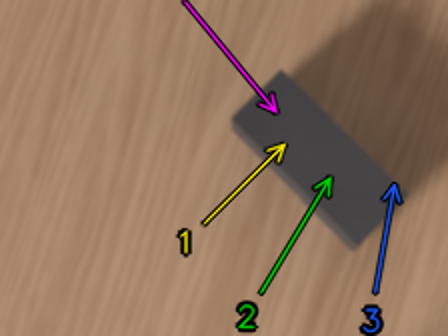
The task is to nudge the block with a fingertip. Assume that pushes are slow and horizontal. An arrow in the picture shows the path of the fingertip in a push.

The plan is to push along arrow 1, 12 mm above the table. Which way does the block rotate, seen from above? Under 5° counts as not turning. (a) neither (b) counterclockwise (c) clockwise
c
